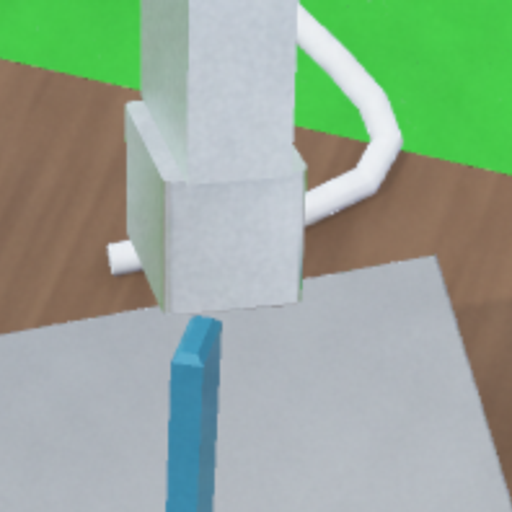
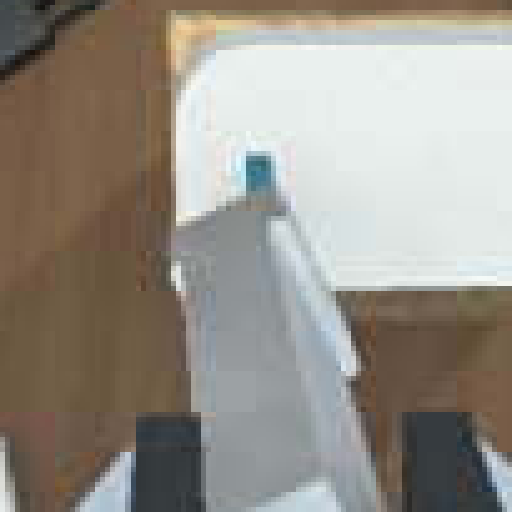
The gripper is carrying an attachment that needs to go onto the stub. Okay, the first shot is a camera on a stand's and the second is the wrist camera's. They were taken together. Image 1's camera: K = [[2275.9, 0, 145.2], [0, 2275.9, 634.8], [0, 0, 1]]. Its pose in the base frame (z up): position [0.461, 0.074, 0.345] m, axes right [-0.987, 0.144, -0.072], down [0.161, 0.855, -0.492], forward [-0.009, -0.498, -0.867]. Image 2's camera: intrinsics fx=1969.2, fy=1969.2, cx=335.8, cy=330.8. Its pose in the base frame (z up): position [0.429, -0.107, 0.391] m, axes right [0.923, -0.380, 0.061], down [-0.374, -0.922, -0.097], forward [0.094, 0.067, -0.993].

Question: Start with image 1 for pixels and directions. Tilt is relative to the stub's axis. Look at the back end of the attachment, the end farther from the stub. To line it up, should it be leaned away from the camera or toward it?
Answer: Toward it

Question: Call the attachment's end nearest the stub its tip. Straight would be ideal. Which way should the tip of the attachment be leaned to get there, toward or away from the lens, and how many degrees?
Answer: Away from the lens, 2.8°

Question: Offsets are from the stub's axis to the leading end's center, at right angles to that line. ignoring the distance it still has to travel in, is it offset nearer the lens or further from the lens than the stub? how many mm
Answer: nearer the lens, 1.9 mm

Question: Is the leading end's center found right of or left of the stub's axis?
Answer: Right

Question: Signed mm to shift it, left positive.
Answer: 1.3 mm

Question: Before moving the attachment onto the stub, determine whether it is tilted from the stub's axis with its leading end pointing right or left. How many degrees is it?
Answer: 1.5° right

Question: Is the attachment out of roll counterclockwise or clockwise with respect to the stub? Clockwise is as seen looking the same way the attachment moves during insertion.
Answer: Counterclockwise

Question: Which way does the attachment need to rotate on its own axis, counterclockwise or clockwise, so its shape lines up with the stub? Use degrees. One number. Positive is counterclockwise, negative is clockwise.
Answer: -24.8
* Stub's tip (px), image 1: (197, 334)
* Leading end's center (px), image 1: (211, 267)
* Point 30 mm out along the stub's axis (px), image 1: (207, 81)
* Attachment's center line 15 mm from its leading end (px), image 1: (213, 135)
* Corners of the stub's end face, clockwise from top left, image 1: (197, 315), (212, 317), (197, 354), (180, 352)
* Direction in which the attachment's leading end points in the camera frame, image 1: [0.00, 0.82, 0.58]
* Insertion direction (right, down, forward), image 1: [-0.02, 0.79, 0.62]
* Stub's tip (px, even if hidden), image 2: (269, 272)
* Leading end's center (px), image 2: (258, 280)
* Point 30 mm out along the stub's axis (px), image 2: (277, 344)
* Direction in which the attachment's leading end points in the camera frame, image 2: [-0.10, -0.34, 0.94]
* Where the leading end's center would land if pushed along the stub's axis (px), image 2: (256, 260)
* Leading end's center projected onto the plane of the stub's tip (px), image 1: (208, 343)

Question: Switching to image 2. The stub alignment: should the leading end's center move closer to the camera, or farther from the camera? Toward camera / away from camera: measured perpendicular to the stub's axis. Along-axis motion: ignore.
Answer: Farther
